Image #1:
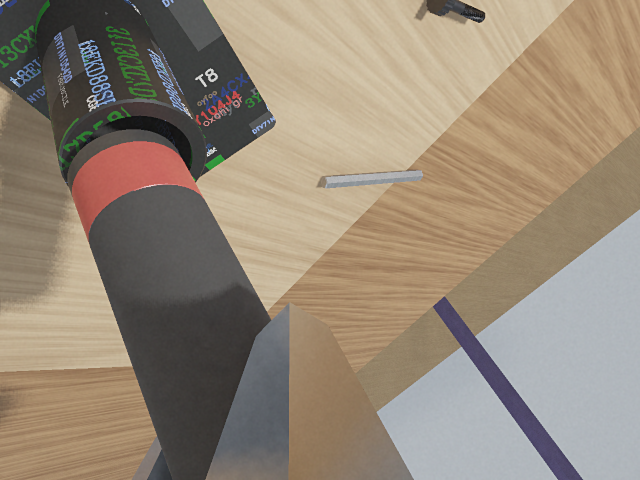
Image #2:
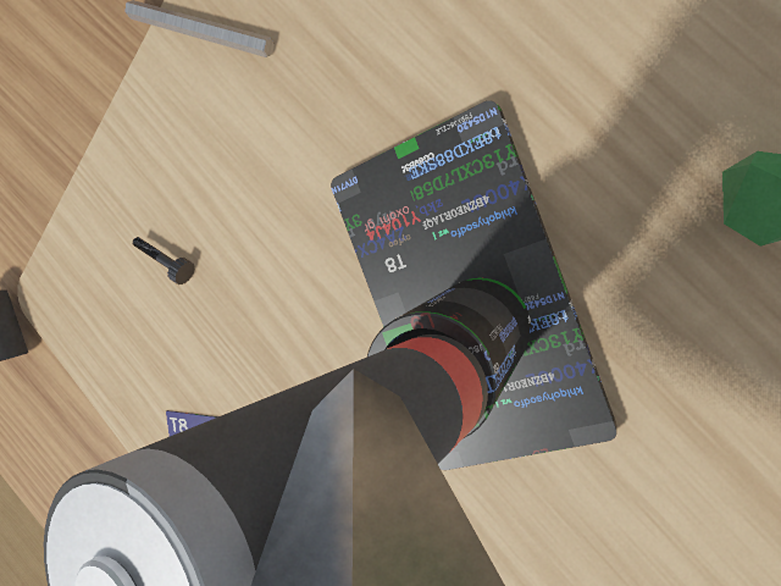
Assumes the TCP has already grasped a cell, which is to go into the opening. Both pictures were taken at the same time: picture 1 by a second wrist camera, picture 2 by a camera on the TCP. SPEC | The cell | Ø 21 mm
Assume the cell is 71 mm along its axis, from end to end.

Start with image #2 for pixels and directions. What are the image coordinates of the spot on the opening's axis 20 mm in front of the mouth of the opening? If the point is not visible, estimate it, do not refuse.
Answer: (389, 417)
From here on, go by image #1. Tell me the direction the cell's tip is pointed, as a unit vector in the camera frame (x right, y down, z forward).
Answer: [-0.49, -0.74, 0.46]
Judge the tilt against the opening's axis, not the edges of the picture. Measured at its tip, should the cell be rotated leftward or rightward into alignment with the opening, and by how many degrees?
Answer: Rightward, 5°
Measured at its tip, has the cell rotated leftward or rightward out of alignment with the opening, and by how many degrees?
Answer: Leftward, 5°
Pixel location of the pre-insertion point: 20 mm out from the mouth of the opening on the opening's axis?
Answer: (164, 235)
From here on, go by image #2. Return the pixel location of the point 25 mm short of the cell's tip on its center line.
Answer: (376, 426)
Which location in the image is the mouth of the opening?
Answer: (426, 379)
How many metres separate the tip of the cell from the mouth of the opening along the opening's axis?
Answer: 0.0022 m
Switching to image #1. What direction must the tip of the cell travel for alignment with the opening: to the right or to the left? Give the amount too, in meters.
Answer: Right, 0.0027 m
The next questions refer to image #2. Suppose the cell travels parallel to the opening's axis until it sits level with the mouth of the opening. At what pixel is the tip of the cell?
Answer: (439, 383)
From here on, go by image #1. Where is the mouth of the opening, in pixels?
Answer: (139, 163)
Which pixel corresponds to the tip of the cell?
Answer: (127, 173)
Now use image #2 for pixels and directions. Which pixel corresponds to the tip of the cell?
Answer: (436, 386)
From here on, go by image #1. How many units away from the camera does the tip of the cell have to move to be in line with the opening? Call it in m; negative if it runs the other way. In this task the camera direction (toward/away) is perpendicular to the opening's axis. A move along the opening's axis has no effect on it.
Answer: 0.0001
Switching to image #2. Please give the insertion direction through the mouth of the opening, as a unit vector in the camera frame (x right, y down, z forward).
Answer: [0.41, -0.18, 0.89]
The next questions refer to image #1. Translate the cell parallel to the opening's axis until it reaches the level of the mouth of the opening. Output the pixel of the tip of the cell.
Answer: (125, 165)
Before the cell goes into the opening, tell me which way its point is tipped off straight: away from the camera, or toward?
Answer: Toward
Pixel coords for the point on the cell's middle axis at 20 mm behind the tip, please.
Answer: (162, 250)
